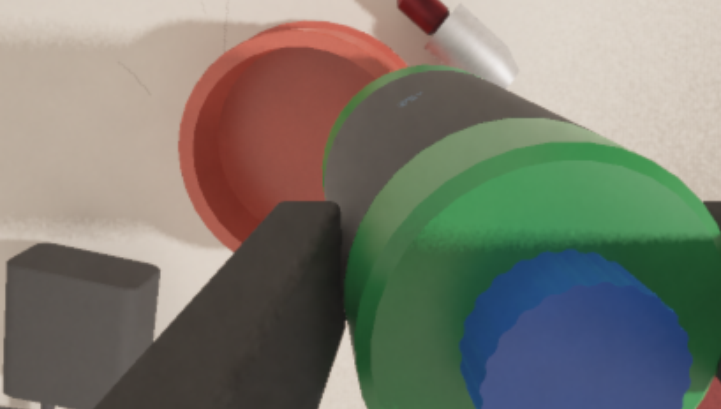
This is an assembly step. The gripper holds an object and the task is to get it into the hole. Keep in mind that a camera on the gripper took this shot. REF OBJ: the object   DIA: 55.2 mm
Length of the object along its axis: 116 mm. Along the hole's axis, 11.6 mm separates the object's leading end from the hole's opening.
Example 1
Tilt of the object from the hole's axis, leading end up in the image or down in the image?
Up

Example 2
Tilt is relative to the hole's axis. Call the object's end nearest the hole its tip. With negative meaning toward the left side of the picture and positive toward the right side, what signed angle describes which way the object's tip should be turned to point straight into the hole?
+11.5°

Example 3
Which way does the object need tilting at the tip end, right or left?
Right

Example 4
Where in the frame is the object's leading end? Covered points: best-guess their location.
(428, 172)

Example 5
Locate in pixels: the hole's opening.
(303, 161)

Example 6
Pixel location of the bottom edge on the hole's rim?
(310, 266)

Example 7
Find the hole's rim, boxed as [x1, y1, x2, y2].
[193, 46, 413, 265]

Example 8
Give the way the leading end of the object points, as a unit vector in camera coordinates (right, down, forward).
[-0.20, -0.36, 0.91]

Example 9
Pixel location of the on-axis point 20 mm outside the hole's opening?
(289, 176)

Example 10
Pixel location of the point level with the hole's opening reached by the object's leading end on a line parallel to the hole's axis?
(429, 163)
